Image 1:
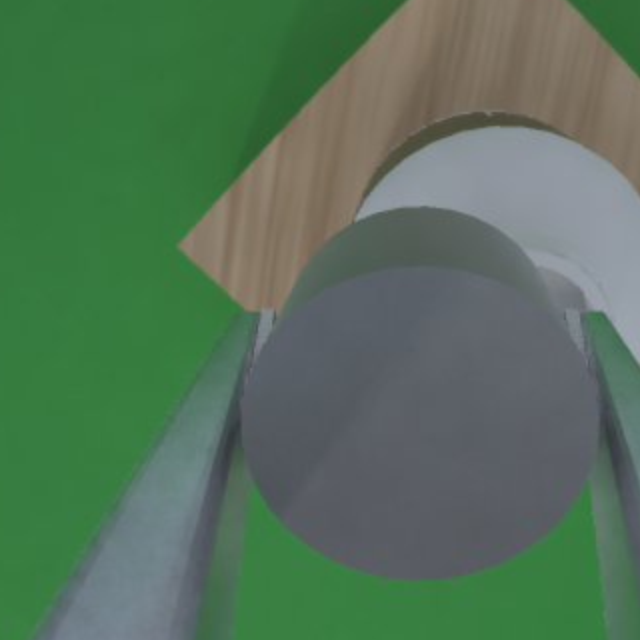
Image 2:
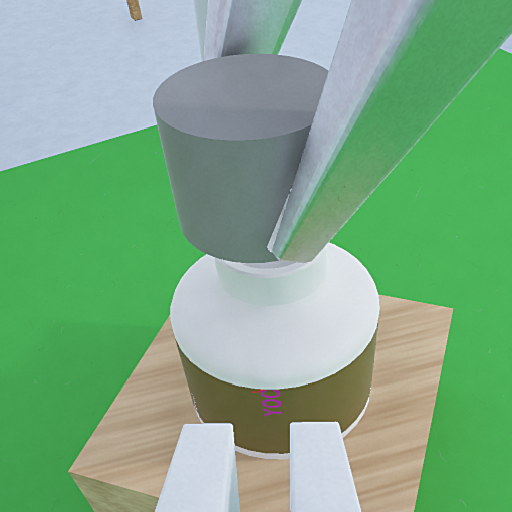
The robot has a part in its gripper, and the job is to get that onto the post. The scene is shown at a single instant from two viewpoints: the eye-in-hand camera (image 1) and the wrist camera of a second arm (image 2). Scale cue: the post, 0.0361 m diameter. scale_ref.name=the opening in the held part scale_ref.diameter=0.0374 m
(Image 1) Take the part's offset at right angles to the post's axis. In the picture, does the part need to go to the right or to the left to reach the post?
It needs to go to the right.
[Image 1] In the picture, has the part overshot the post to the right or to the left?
It has overshot to the left.
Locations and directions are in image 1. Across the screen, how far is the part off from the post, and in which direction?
16.1 mm to the left
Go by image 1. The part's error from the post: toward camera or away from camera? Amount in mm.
Toward camera, 13.1 mm.
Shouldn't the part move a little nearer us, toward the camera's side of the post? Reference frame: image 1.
No
